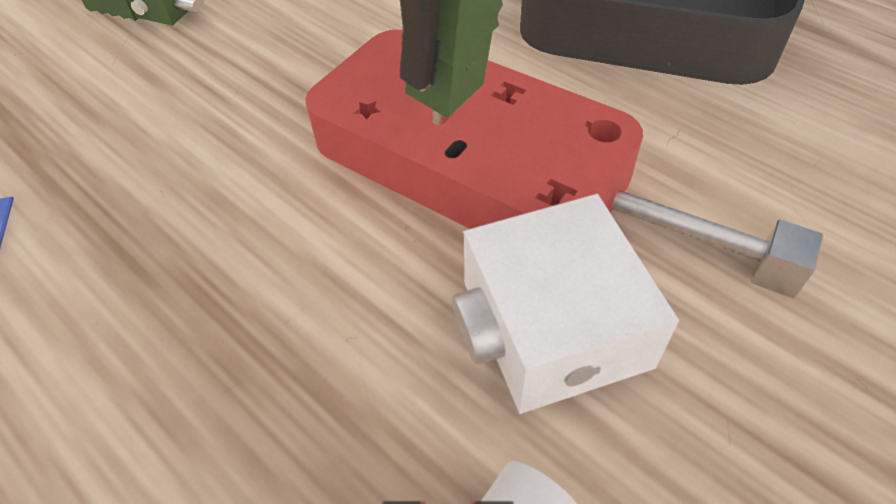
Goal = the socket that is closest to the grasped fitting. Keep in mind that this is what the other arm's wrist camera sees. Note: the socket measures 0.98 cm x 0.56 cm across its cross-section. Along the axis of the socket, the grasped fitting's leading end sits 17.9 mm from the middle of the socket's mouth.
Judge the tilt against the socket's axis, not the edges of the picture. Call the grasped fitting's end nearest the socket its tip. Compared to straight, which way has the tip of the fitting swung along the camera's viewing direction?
Away from the camera

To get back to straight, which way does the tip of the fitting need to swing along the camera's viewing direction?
Toward the camera

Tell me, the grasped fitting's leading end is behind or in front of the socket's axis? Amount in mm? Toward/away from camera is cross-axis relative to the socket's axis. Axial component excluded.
3 mm in front

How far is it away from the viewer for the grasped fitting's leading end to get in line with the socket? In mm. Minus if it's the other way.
3

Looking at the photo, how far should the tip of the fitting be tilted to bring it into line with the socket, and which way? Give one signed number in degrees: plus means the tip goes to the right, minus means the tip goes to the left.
6.2°

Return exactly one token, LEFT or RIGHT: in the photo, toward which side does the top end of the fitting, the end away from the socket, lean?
RIGHT
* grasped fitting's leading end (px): (442, 115)
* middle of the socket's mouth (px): (455, 149)
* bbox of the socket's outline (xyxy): [444, 140, 467, 158]
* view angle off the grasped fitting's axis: 44.6°
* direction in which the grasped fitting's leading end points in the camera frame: [-0.08, 0.54, 0.84]
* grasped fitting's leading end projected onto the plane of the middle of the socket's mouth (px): (444, 156)
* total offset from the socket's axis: 5 mm
